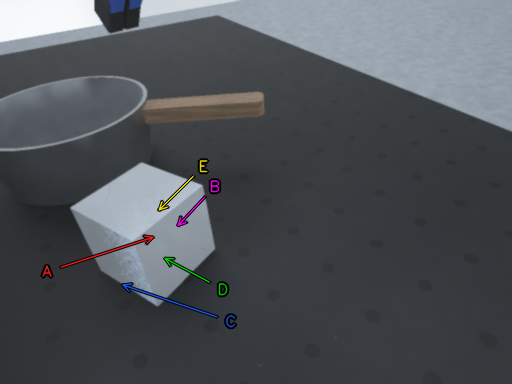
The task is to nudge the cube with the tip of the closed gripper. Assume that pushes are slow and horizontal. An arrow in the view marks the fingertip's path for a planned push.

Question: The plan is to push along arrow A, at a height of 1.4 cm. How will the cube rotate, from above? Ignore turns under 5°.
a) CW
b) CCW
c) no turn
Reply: a
